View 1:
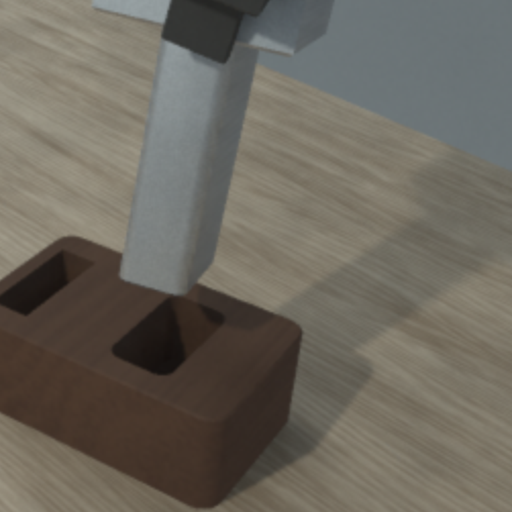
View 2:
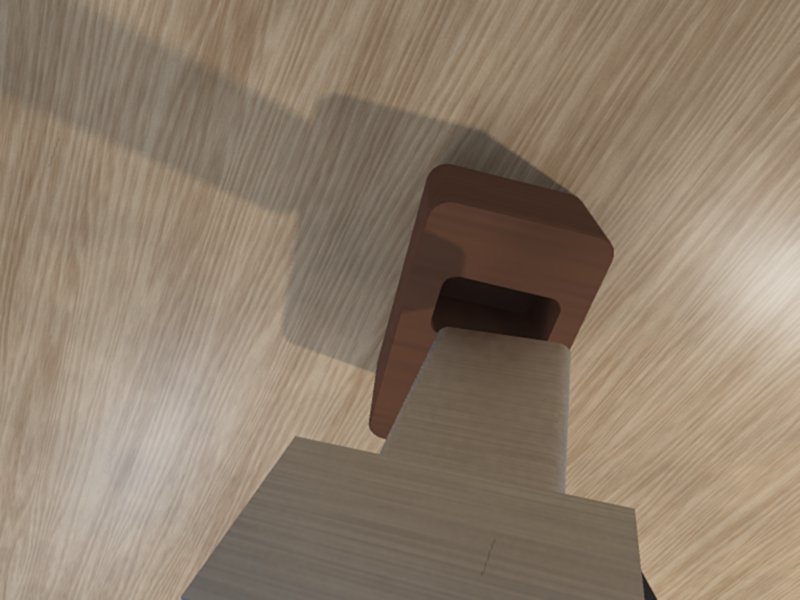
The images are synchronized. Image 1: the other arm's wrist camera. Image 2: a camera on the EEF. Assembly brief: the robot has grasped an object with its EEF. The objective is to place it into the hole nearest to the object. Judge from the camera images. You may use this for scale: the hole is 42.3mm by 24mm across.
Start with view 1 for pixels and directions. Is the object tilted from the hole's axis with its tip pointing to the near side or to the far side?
near side
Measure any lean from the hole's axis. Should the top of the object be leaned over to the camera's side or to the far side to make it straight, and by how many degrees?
To the camera's side, 13 degrees.
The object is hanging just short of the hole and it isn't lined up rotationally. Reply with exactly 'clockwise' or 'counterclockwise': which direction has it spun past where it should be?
counterclockwise
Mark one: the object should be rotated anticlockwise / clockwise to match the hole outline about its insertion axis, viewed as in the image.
clockwise
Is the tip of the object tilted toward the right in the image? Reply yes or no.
no
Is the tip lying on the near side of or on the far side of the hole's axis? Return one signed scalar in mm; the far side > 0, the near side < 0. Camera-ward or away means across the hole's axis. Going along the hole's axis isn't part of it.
1
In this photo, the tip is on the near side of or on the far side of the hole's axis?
far side
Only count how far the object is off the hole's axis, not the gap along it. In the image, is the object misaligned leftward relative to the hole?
Yes
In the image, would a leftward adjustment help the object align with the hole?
No
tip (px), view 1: (167, 269)
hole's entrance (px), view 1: (169, 333)
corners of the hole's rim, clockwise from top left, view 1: (105, 352), (172, 292), (231, 316), (166, 379)
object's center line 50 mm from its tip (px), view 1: (197, 118)
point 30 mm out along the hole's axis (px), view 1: (174, 259)
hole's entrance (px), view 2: (494, 316)
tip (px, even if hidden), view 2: (500, 364)
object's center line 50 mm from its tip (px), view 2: (471, 477)
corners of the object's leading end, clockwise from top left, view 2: (440, 326), (570, 345), (560, 403), (437, 382)
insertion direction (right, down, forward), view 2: [0.05, -0.49, 0.87]
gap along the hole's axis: 25 mm
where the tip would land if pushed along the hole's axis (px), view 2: (492, 322)
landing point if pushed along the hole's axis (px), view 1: (164, 331)
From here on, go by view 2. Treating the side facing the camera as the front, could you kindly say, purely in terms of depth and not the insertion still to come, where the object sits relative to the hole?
Behind it
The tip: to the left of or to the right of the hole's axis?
left
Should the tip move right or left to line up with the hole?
right
